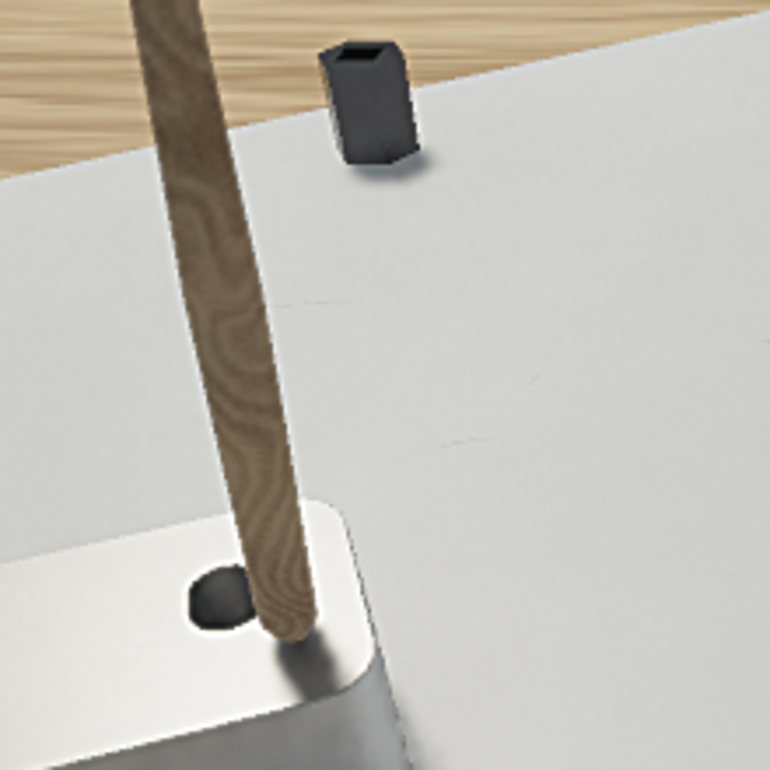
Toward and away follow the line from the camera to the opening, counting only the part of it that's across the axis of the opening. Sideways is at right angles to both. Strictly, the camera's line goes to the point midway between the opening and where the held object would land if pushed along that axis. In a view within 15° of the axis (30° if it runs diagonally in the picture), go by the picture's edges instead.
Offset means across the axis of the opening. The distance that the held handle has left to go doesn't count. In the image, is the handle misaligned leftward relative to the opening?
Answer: No
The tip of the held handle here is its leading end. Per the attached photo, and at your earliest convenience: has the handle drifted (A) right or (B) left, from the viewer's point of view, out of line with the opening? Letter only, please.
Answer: A
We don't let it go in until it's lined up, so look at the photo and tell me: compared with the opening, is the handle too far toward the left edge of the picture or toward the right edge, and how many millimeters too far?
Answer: Toward the right edge, 7.2 mm
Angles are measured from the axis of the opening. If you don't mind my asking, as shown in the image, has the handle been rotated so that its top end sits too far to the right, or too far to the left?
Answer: Its top end sits 5.2° too far to the right.
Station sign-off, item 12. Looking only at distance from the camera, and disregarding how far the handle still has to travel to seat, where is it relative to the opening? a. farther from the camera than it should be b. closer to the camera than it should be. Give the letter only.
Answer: b
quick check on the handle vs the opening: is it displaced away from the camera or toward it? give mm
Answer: toward the camera, 12.3 mm
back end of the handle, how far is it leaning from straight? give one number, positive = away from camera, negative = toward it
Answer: -5.3°
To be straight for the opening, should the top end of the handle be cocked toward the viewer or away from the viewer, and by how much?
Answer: Away from the viewer, 5.3°
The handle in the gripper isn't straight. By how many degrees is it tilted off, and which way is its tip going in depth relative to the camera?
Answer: 5.3°, tip away from the camera
